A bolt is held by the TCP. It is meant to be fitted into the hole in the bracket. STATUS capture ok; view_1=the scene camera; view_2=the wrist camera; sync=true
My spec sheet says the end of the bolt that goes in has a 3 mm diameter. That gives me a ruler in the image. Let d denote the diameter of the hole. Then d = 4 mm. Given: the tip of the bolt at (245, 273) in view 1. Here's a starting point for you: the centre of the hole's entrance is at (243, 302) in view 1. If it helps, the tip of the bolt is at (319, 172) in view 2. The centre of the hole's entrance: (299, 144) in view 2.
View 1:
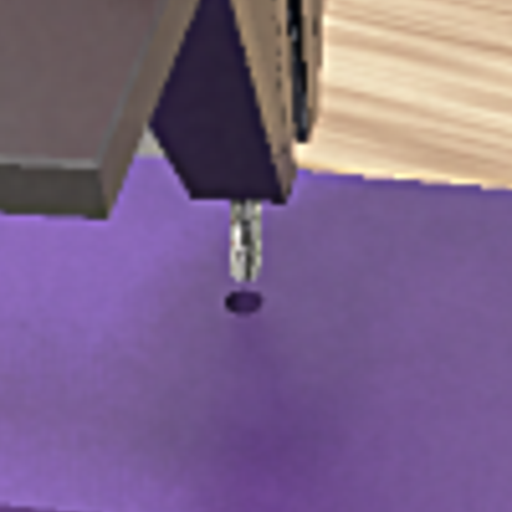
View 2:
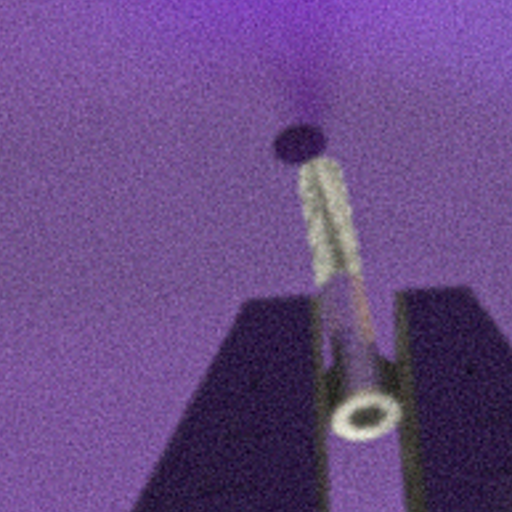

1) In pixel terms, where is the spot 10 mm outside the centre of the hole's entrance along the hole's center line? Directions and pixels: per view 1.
(240, 221)
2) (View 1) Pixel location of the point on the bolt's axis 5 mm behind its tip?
(245, 232)
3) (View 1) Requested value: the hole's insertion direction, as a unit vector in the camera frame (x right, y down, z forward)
[0.05, 0.73, 0.68]
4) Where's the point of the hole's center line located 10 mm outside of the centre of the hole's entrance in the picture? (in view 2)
(317, 254)
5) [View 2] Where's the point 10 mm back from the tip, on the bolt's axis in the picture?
(342, 289)
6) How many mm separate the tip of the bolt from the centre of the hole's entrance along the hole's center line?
2.9 mm
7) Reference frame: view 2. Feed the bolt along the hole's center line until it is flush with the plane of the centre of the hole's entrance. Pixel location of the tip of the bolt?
(314, 142)
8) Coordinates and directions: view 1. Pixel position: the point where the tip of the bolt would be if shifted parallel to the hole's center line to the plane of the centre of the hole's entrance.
(246, 295)
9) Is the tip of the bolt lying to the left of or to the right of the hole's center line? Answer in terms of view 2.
Right
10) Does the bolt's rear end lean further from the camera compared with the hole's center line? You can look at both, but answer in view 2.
Yes
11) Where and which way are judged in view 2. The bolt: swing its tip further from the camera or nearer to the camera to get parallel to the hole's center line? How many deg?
Further, 2°
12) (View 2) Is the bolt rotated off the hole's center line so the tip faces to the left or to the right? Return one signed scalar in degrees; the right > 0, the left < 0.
-1
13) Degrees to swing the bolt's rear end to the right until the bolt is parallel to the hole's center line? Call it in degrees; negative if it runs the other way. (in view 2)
-1
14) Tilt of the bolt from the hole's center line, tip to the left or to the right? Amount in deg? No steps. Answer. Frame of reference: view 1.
Left, 2°
